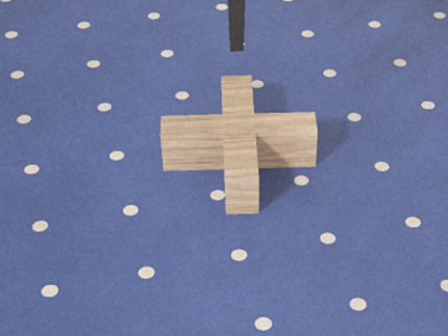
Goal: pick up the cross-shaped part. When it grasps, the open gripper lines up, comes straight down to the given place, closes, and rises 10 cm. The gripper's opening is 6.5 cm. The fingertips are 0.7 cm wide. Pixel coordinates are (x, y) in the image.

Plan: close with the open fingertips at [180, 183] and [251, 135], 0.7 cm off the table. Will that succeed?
No.
